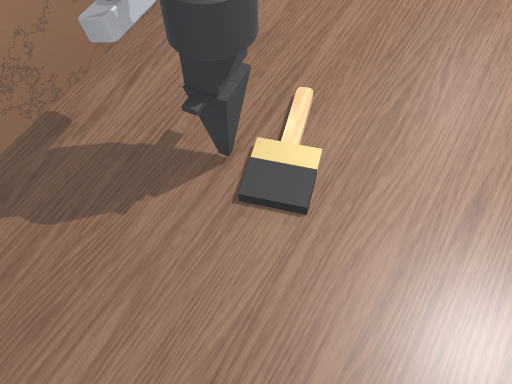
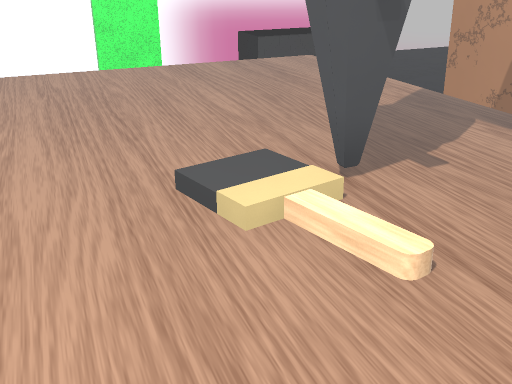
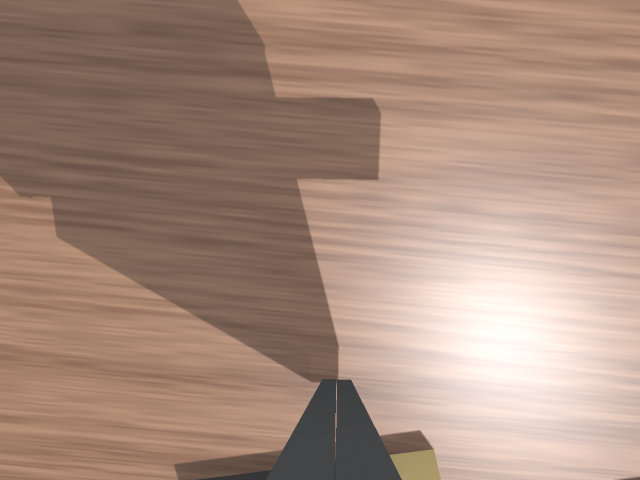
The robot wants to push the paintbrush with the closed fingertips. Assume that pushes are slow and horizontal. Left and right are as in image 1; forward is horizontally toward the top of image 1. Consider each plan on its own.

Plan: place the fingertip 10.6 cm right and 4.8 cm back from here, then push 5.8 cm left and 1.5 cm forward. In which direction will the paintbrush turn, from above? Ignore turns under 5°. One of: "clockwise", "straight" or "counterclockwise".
clockwise

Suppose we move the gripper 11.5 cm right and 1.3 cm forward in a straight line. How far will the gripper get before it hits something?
About 2.2 cm

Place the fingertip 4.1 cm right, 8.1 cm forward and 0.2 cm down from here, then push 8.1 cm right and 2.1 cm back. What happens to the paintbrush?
It slides, and turns clockwise by about 30° (seen from above).

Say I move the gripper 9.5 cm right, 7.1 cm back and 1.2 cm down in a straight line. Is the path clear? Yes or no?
No

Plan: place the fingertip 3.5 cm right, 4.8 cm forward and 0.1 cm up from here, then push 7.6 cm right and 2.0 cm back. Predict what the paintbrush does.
It slides, and turns clockwise by about 40° (seen from above).

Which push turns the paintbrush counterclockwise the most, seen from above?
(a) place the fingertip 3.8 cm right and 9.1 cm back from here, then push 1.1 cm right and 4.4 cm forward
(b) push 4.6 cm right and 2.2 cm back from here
(b)
